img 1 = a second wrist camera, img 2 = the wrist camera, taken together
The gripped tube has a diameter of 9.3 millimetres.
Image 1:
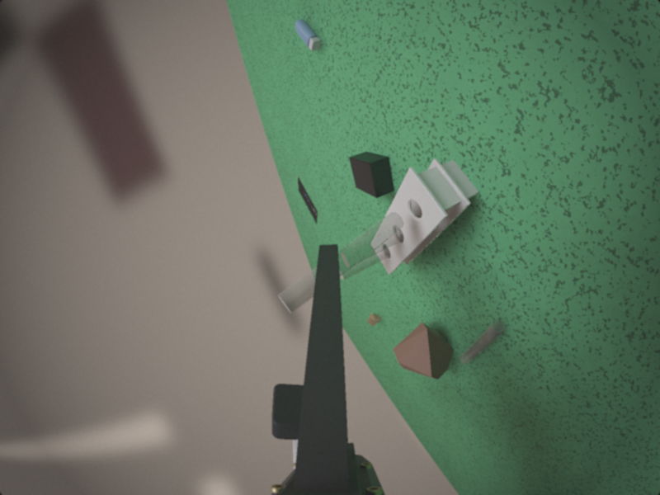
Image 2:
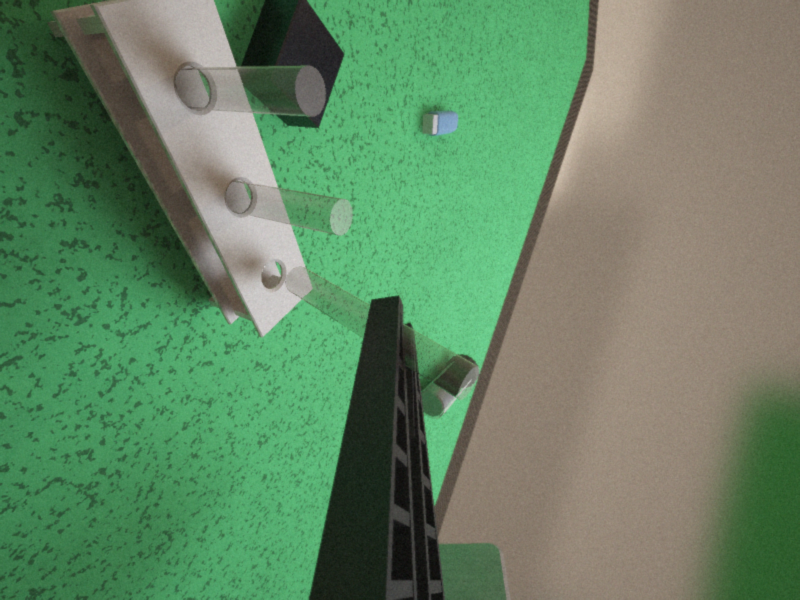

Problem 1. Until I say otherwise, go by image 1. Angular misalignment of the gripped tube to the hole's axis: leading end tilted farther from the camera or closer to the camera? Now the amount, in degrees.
farther, 6°

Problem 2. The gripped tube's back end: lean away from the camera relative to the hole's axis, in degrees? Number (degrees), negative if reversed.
-6

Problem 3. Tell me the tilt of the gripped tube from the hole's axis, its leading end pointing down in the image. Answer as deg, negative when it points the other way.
-10

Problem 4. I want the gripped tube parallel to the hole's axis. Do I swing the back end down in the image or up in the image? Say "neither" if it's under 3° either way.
up

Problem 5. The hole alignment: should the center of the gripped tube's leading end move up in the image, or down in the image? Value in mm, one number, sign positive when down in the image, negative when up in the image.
-0.5

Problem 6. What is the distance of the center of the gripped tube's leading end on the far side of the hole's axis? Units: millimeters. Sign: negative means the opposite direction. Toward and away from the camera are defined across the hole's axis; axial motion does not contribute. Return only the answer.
1.7

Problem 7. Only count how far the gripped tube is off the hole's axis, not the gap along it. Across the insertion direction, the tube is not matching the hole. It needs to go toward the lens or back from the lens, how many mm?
Toward the lens, 1.7 mm.
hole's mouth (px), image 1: [414, 210]
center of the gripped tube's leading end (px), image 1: [397, 219]
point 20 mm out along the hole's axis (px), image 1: [383, 225]
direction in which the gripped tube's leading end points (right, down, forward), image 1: [0.77, -0.55, 0.31]
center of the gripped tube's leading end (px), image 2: [295, 278]
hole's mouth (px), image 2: [274, 275]
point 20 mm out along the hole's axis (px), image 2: [318, 289]
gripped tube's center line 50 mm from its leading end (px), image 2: [413, 349]
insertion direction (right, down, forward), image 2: [-0.86, -0.25, 0.45]
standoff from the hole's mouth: 10.7 mm
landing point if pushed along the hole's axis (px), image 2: [272, 271]
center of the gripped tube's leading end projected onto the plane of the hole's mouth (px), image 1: [413, 211]
